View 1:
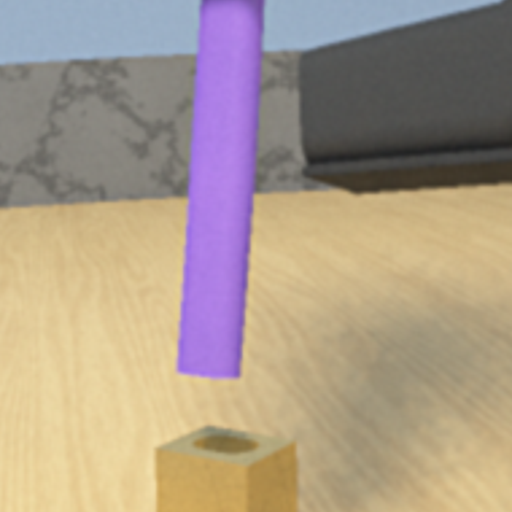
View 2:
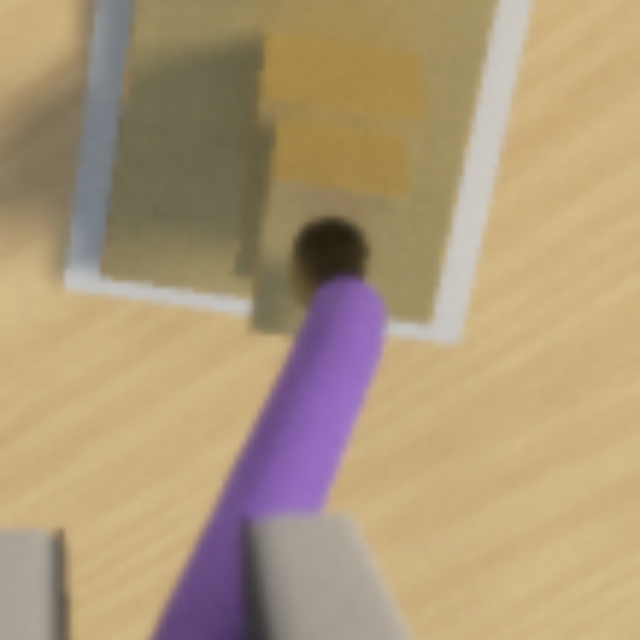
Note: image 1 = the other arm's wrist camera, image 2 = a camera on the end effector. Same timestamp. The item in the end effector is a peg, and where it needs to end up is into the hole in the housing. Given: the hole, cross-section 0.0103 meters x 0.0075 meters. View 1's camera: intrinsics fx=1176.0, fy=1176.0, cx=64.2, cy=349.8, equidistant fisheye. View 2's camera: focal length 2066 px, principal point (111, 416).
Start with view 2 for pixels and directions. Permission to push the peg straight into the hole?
Not yet. Tilt the peg's tail end 10° right and 2° away from the camera, pivoting on its tip. Twist it 9° clockwise, as seen from its tail end. Move the peg 1.8 mm left and 1.7 mm towards the camera. Then slide it straight in.
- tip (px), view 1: (208, 374)
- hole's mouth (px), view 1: (225, 444)
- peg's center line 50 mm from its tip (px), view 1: (231, 26)
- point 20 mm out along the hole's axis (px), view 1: (221, 309)
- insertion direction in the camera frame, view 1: [0.06, 0.97, 0.22]
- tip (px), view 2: (347, 326)
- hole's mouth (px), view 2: (328, 266)
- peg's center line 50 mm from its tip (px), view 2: (236, 583)
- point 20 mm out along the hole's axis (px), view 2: (328, 352)
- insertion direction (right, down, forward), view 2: [0.09, -0.45, 0.89]
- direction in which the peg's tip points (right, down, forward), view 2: [0.26, -0.41, 0.88]
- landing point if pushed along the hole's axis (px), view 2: (347, 281)
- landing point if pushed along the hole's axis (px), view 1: (210, 446)
